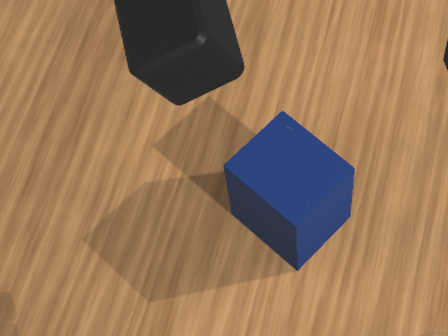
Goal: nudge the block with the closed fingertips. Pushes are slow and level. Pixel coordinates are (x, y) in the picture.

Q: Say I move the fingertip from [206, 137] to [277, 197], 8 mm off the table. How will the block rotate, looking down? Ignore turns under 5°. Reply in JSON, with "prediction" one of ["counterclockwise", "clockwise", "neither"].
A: {"prediction": "neither"}
